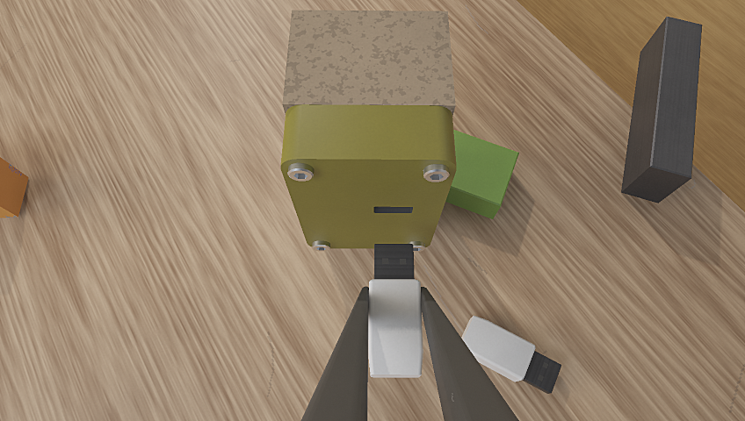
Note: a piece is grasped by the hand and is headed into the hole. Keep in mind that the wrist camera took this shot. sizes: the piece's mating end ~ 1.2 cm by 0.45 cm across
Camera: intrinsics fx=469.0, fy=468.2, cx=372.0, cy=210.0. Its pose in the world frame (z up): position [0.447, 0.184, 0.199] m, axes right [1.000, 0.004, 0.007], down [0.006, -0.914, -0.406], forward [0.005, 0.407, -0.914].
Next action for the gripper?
It's lined up and straight, so push it straight in.
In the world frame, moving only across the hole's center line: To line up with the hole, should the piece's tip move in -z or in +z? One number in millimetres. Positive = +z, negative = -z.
0.0
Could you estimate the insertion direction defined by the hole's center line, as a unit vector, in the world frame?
[0.00, 1.00, 0.00]
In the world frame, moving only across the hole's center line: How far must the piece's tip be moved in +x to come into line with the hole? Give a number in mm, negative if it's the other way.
0.1
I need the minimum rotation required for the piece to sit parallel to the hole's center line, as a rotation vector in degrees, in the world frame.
[0, 0, 0]
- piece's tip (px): (393, 246)
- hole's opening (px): (393, 209)
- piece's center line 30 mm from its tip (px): (395, 345)
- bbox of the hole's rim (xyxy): [373, 206, 413, 213]
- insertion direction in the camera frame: [0.00, -0.91, 0.41]
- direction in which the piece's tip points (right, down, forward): [0.00, -0.91, 0.41]
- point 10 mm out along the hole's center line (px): (393, 239)
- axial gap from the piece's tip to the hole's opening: 12.3 mm
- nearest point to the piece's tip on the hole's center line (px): (393, 246)
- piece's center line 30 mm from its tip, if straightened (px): (395, 345)
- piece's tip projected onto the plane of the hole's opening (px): (392, 209)
